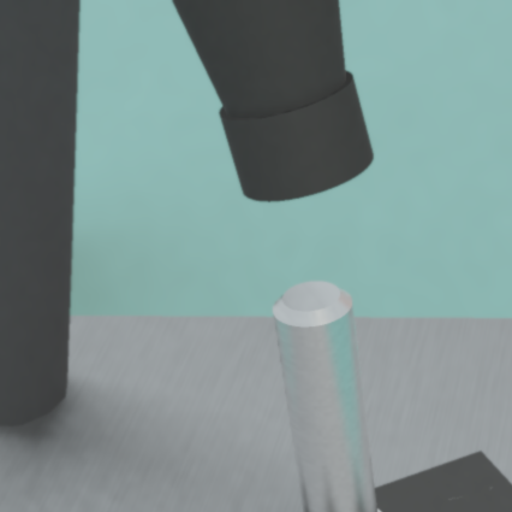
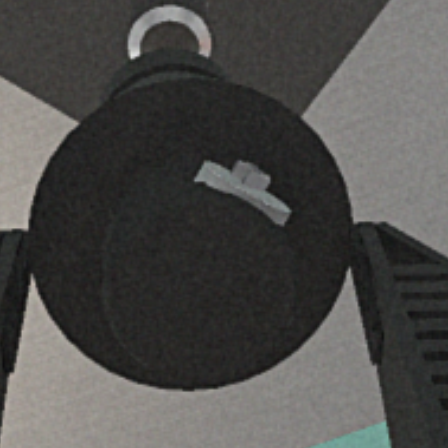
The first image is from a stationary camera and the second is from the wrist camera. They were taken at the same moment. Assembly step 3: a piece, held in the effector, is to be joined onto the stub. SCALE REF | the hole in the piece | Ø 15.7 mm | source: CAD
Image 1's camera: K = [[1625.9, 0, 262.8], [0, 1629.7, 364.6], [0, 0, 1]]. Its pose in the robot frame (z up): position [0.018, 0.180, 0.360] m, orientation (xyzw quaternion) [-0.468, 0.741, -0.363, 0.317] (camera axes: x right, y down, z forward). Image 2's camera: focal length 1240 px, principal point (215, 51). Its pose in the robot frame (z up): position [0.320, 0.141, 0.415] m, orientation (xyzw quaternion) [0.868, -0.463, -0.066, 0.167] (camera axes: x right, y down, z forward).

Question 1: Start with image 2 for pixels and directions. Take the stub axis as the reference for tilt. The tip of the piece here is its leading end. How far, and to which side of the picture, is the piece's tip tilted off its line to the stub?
2° to the left

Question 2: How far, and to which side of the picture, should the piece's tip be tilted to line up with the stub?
2° to the right

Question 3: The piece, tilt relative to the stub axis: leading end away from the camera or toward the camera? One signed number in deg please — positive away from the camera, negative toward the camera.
11

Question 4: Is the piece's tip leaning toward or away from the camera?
It's leaning away from the camera.

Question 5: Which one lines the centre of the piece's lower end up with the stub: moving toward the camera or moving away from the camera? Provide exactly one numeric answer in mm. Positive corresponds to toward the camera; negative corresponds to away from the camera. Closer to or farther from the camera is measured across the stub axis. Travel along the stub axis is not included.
3

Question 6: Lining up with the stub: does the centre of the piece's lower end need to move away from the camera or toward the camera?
toward
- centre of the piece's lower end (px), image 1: (308, 174)
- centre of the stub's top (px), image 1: (311, 296)
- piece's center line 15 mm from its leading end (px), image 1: (285, 91)
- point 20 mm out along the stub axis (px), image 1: (297, 197)
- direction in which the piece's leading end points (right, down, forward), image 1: [0.27, 0.88, 0.40]
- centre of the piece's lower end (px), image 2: (170, 121)
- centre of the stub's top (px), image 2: (169, 48)
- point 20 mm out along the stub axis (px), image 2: (170, 92)
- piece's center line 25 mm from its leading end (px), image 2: (177, 160)
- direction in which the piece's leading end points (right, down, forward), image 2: [-0.07, -0.16, 0.98]
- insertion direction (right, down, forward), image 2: [-0.04, -0.35, 0.94]
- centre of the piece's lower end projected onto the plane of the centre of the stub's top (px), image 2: (169, 64)
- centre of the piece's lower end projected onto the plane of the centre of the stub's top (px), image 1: (324, 299)

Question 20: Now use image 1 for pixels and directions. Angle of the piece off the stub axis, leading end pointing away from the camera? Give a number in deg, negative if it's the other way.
-8

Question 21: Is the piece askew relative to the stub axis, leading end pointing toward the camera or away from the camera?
toward
